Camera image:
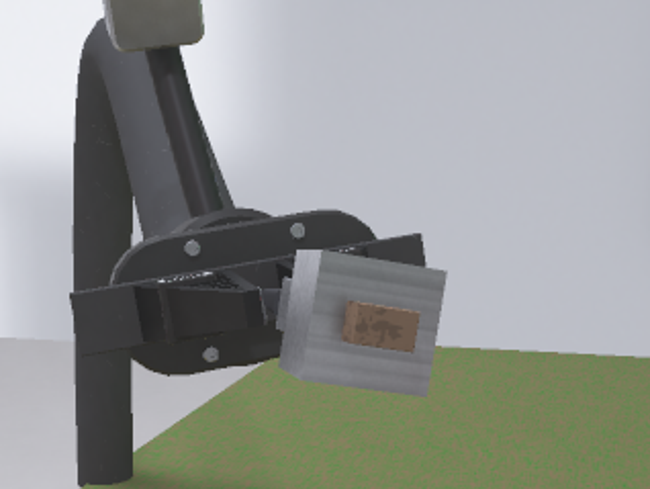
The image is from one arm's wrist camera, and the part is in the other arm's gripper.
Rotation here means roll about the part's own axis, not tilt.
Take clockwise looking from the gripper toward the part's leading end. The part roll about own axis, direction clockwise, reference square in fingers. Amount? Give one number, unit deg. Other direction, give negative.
-19
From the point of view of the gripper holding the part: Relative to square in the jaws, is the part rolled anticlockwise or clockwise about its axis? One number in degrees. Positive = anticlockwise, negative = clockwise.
19
